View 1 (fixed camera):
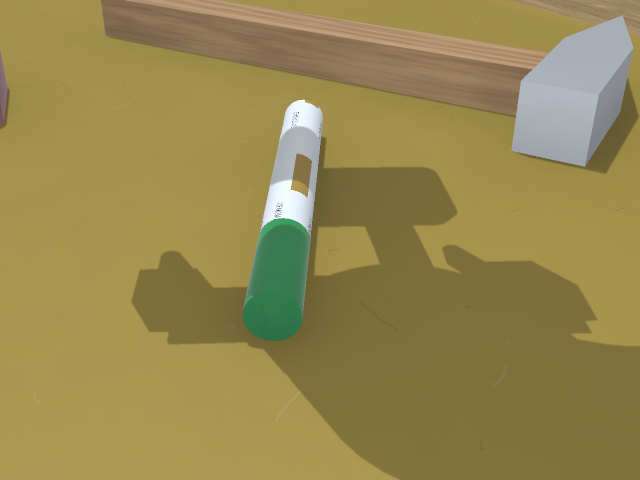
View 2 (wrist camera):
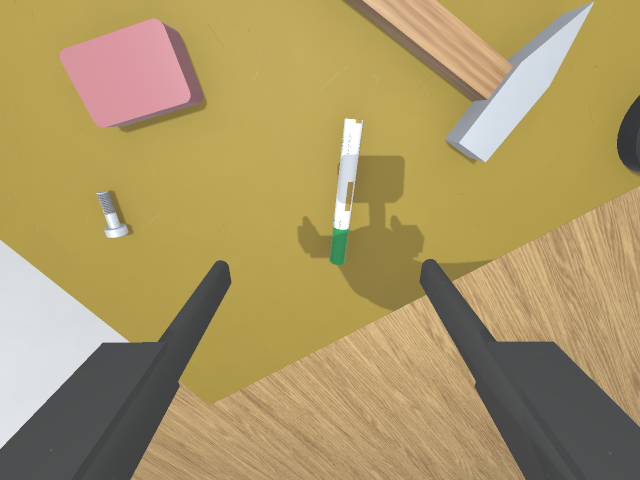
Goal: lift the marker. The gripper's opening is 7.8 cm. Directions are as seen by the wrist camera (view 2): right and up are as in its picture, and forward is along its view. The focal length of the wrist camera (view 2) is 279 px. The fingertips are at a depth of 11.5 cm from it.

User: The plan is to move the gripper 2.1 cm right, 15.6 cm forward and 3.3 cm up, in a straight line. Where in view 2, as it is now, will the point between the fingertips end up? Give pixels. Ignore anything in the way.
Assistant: [343, 220]

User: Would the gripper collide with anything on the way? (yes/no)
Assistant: no
